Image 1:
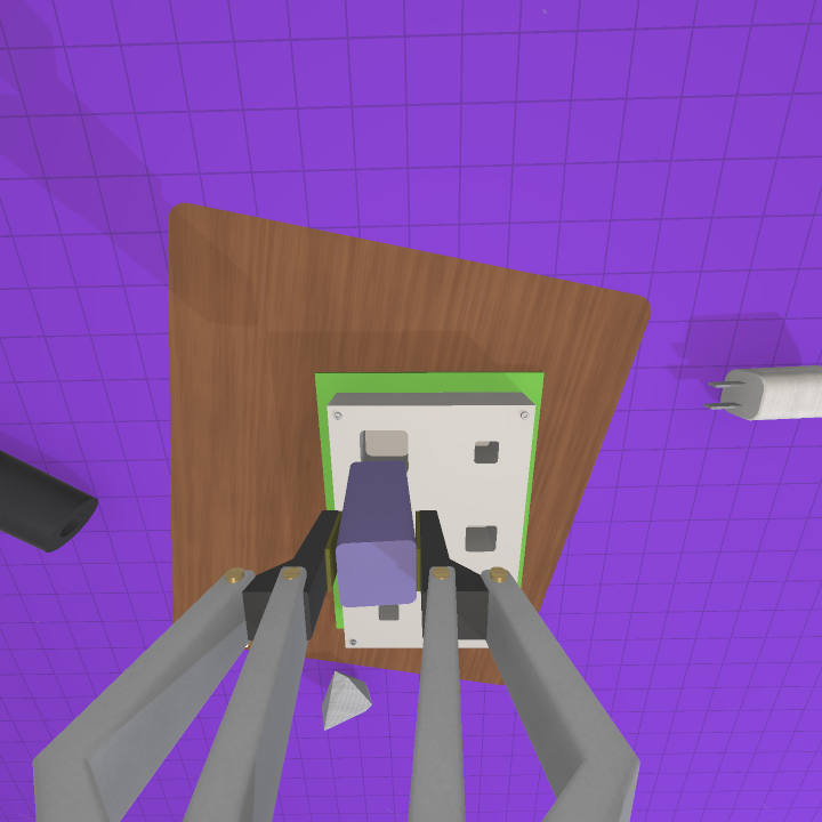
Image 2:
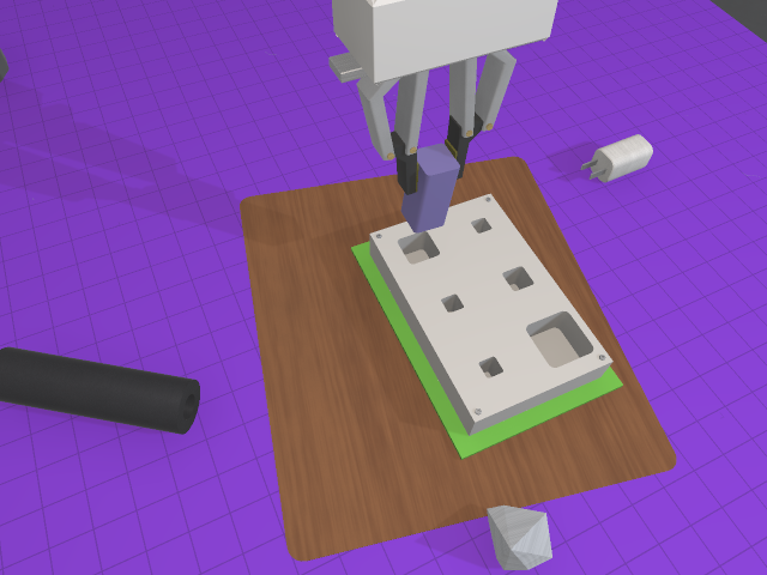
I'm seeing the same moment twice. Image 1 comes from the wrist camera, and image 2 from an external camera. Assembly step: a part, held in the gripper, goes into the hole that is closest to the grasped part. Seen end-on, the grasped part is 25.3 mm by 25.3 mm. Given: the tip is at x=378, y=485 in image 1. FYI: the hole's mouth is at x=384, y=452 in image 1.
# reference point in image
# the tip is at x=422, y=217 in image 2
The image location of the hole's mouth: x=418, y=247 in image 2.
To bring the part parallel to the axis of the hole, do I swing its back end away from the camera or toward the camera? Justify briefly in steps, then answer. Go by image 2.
If it were straight, the part would be seen about 41° from end-on
It's seen about 43° from end-on
Its back end leans 43 - 41 = 2° away from the camera, so its tip points toward the camera
Answer: Toward
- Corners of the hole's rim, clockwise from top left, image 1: x=359, y=430, x=408, y=430, x=408, y=474, x=361, y=474
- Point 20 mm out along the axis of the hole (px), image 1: x=381, y=469
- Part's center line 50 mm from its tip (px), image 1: x=377, y=560
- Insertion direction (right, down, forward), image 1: [0.00, -0.31, 0.95]
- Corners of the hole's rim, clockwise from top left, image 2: x=396, y=240, x=426, y=229, x=441, y=254, x=410, y=265
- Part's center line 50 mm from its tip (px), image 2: x=434, y=166
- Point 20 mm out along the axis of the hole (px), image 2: x=420, y=231
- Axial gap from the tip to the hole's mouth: 36.2 mm
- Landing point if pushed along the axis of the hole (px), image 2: x=418, y=247
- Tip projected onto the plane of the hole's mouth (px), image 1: x=384, y=453
